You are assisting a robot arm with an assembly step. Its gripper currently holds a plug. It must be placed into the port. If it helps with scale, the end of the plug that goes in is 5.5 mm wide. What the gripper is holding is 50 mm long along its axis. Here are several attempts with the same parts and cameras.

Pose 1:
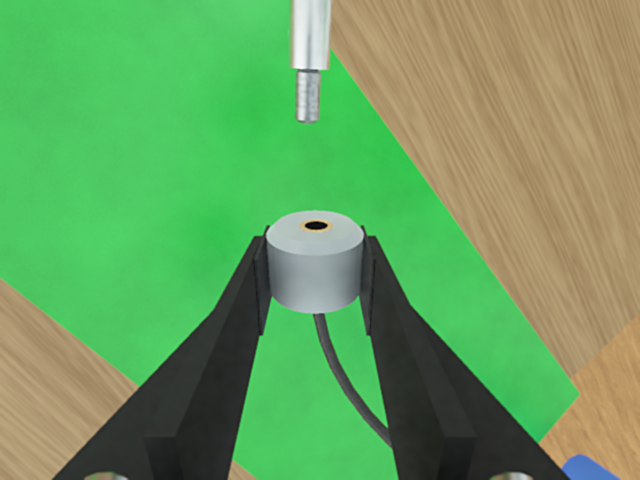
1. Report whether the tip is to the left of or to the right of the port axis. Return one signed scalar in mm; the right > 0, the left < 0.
-2.0

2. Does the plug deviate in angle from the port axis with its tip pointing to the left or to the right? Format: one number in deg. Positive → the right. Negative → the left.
-3

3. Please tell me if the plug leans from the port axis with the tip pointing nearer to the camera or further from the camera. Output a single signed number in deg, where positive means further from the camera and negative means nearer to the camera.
1
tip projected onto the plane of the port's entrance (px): (308, 221)

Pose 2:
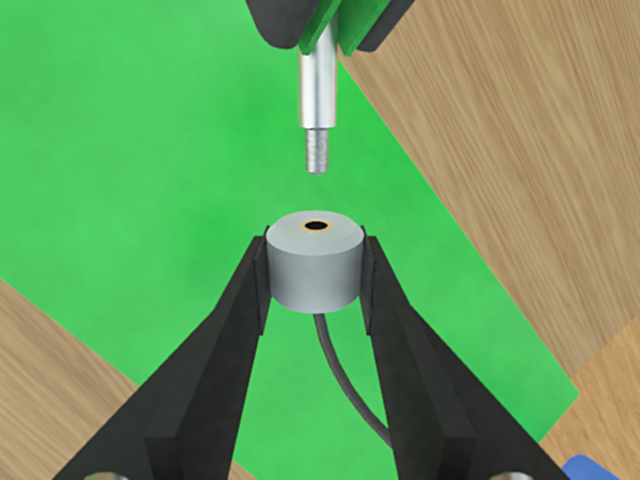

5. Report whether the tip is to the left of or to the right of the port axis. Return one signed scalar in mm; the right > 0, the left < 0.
0.2

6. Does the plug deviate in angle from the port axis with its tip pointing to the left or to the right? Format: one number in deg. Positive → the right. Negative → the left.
0

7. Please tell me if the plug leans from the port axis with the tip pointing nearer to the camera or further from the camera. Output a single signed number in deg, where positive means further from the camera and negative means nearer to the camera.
0
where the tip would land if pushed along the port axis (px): (316, 221)

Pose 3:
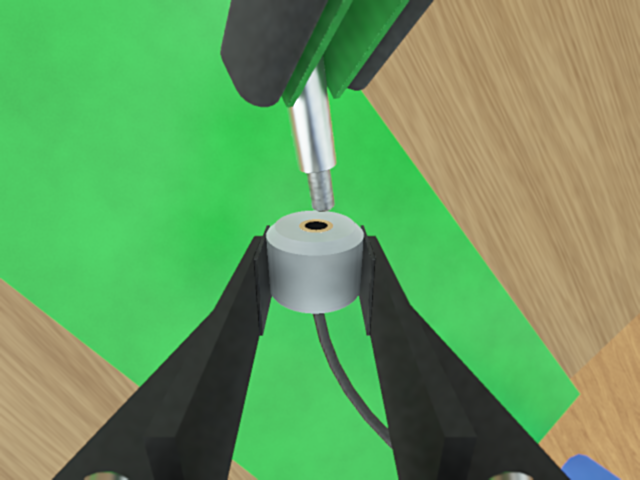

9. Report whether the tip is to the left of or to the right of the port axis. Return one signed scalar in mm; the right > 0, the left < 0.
1.9

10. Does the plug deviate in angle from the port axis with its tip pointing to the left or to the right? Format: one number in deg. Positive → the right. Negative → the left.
8

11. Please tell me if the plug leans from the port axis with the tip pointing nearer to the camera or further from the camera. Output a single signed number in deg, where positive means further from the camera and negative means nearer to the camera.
7
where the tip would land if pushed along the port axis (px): (323, 227)

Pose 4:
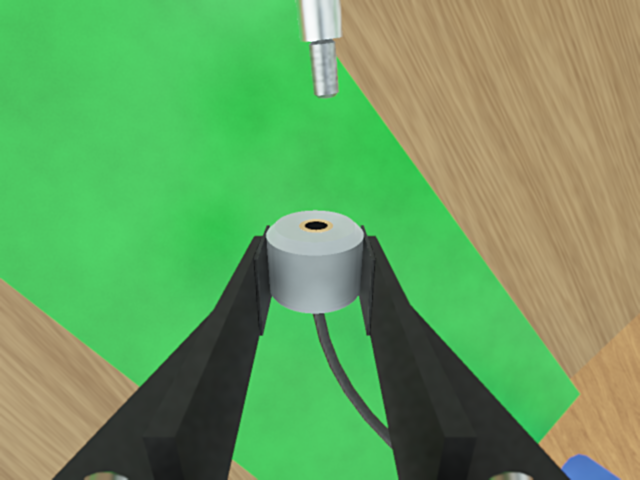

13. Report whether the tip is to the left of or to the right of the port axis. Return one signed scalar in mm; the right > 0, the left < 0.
2.3

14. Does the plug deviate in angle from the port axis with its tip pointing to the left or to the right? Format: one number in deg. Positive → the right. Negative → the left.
6

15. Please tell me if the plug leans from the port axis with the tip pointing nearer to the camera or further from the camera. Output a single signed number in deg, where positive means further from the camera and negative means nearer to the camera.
5
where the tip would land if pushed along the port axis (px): (325, 222)

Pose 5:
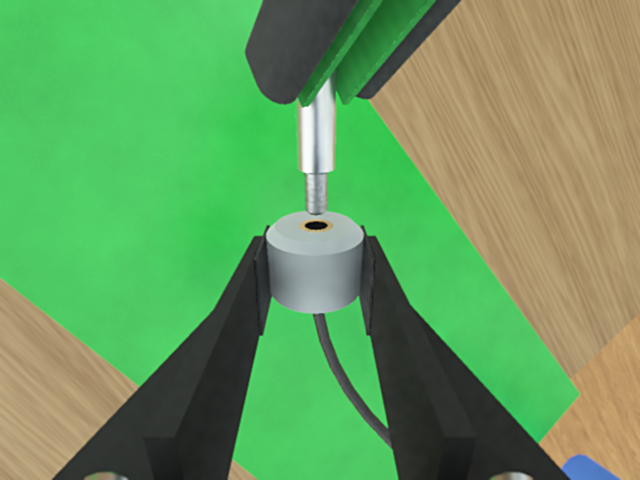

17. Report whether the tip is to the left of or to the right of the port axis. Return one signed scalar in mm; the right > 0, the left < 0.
0.0

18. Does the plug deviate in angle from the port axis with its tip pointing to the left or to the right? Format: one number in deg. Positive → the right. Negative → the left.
0

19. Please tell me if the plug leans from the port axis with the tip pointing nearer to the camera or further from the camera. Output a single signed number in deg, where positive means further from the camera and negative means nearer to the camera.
0
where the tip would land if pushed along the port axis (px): (316, 225)

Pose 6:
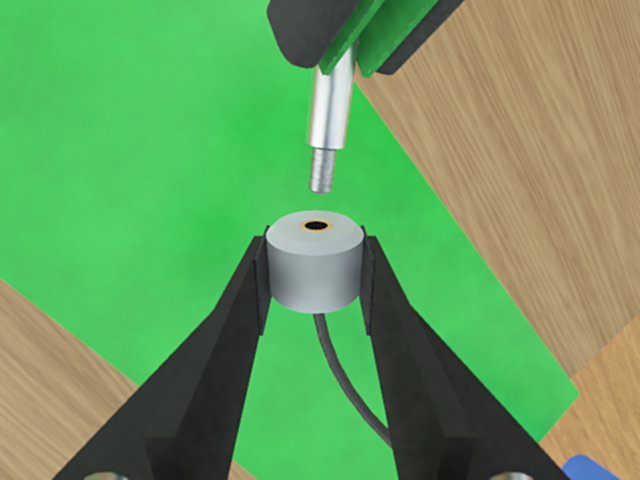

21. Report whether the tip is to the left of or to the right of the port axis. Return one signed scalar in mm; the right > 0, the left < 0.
0.8

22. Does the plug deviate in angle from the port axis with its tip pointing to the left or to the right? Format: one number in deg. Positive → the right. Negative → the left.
-6

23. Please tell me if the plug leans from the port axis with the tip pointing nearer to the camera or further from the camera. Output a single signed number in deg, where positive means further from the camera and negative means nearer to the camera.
-1
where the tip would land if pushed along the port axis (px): (319, 227)

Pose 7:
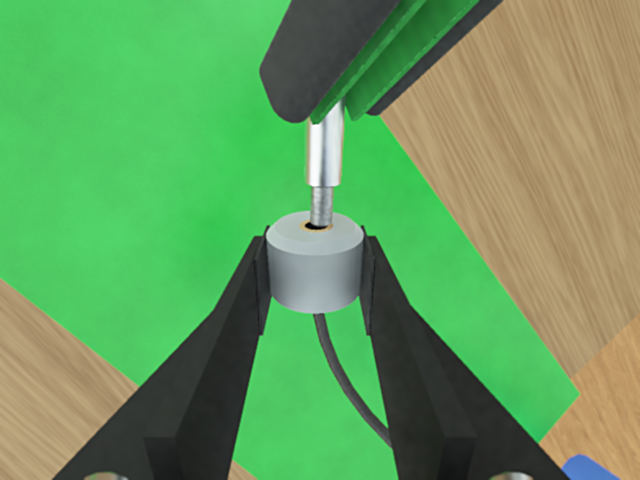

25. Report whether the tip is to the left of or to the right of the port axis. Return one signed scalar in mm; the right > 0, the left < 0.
1.2

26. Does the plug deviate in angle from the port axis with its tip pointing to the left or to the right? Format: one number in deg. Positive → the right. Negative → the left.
-2

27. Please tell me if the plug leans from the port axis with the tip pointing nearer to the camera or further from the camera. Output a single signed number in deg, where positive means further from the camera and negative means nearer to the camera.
-1
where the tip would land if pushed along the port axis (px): (320, 225)
